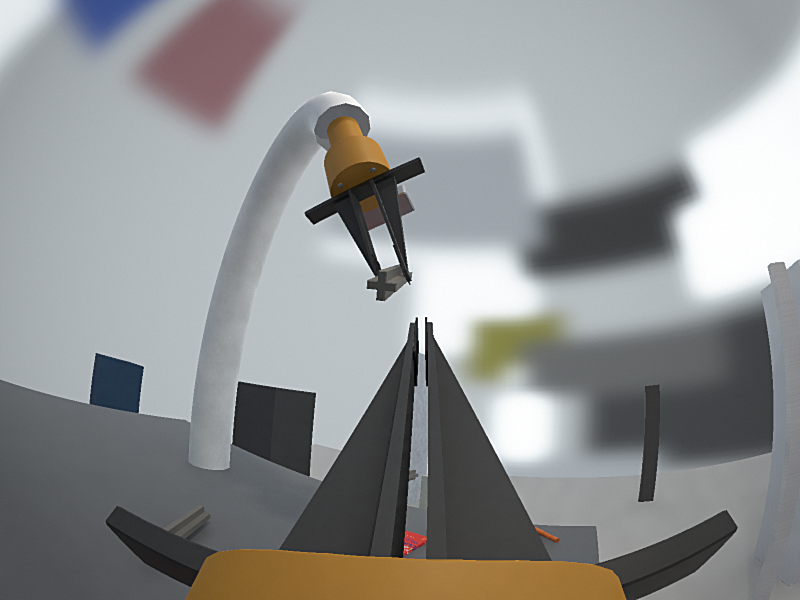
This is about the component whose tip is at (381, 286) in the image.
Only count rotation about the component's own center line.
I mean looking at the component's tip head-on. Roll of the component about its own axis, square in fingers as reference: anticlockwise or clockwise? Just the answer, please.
clockwise
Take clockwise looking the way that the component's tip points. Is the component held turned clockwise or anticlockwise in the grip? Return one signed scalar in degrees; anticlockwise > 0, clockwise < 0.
+29
